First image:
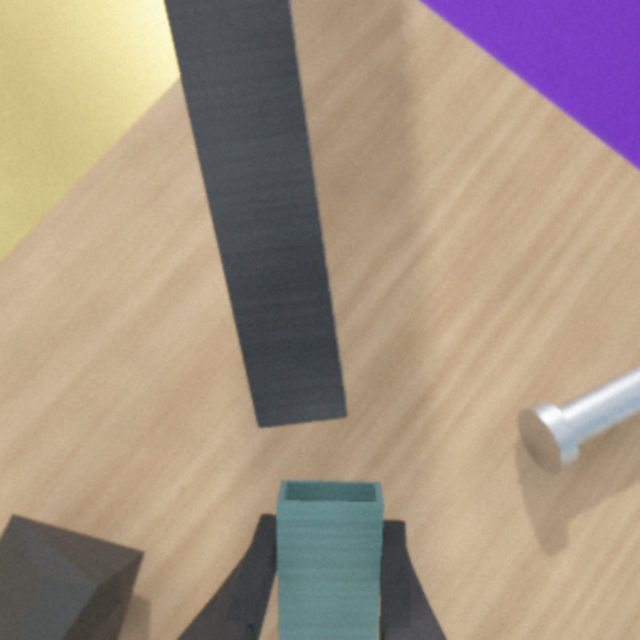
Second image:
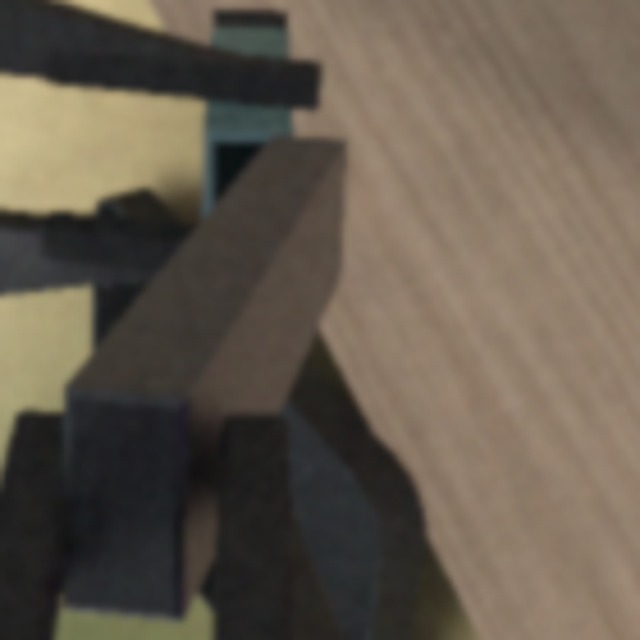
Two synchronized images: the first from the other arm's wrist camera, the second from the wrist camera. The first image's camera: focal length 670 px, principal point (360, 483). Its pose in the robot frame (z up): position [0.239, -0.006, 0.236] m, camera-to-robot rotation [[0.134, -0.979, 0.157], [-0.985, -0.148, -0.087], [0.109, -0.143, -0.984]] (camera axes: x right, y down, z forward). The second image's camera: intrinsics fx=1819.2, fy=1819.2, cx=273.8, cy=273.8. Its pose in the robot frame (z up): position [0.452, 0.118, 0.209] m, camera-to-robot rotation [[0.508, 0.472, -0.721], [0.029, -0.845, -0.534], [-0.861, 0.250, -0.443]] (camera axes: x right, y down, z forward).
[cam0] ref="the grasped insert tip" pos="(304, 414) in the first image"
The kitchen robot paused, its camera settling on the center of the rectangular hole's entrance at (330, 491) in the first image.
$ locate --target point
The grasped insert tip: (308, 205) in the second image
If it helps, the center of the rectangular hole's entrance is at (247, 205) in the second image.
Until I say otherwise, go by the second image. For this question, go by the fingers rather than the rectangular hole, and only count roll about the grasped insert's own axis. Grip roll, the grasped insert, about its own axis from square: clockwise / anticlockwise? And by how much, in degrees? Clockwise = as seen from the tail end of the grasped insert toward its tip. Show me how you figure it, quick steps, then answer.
Across its tip, its midline runs from (278, 203) to (339, 207)
Square in the fingers, that would run from (278, 203) to (339, 206)
So it's rolled about 1° clockwise
Answer: 1 degree clockwise
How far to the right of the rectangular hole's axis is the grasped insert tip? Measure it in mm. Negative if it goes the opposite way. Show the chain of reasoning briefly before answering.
Tip at (308, 205), rectangular hole at (247, 205)
Gap along the axis ≈ 14.4 mm
Pushed straight in, it lands at (306, 166)
Its miss has a component of 60.0 px to the right
Scale that way ≈ 7.03 px/mm
Offset = 60.0 / 7.03 = 8.5 mm
Answer: 8.5
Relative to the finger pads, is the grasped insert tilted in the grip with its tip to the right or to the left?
right
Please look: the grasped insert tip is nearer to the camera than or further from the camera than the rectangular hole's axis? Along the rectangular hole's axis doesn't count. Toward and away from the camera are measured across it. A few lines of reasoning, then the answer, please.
The second image: tip at (308, 205), rectangular hole at (247, 205)
The first image: tip at (304, 414), rectangular hole at (330, 491)
Let g be the gap along the axis, d the offset away from the second image's camera, and s the offset to the right in the second image
s ≈ 8.5 mm
In the second image it looks -0.2 mm out along the axis: 0.38 g + 0.93 d - 0.04 s = -0.2
In the first image it looks 16.5 mm out along the axis: 0.92 g + 0.01 d + 0.38 s = 16.5
Solving: g = 14.5 mm, d = -5.8 mm
Answer: nearer
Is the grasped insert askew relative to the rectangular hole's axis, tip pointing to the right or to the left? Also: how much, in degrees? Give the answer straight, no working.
9 degrees right
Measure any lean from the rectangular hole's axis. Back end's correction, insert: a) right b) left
a
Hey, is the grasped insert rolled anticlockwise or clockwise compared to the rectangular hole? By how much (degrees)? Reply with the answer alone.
0 degrees
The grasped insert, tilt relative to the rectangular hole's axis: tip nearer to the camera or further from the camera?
further
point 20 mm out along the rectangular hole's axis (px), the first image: (332, 399)
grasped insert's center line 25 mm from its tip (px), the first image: (283, 300)
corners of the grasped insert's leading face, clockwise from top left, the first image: (265, 411), (343, 401), (344, 418), (262, 428)
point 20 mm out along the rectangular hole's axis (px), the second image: (246, 262)
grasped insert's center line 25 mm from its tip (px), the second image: (280, 250)
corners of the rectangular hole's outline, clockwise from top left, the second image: (212, 141), (284, 142), (280, 267), (211, 265)
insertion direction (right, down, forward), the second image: [-0.01, -0.41, 0.91]
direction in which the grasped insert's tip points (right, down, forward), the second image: [0.15, -0.26, 0.95]
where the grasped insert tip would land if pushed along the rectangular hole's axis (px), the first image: (303, 476)
